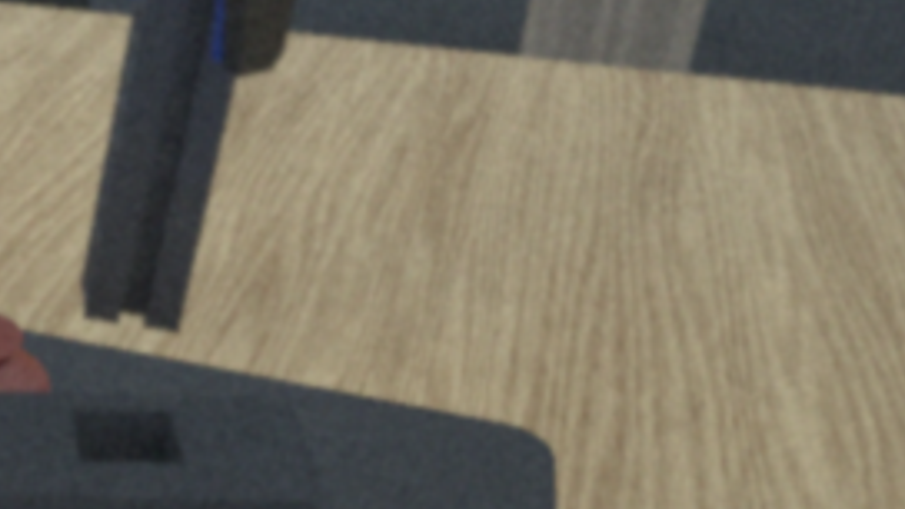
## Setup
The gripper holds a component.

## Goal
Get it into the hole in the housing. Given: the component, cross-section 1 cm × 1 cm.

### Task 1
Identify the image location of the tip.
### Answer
[127, 306]
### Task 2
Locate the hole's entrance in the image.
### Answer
[126, 435]
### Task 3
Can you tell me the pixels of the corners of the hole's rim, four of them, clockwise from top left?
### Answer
[72, 409], [171, 412], [184, 464], [78, 461]
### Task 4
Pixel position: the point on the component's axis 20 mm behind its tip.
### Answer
[164, 131]
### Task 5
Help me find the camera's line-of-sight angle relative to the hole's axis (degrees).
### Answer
60
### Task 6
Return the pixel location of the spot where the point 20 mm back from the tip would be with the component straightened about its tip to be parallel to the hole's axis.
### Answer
[137, 129]
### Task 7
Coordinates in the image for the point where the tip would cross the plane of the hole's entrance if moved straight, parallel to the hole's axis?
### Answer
[122, 394]
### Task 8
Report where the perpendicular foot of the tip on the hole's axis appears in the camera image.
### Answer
[131, 343]
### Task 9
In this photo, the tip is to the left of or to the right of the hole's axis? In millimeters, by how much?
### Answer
0.6 mm left
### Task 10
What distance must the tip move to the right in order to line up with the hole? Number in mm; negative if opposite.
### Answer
0.6
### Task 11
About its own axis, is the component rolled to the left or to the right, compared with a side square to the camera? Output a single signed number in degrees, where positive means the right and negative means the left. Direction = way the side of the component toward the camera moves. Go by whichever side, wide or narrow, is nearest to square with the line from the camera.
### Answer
9
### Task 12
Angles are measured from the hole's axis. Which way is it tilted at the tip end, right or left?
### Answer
left
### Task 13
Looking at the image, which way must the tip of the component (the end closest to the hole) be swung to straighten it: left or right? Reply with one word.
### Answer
right
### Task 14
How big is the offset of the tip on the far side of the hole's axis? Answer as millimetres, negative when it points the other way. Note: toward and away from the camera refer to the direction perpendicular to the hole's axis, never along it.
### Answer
9.1
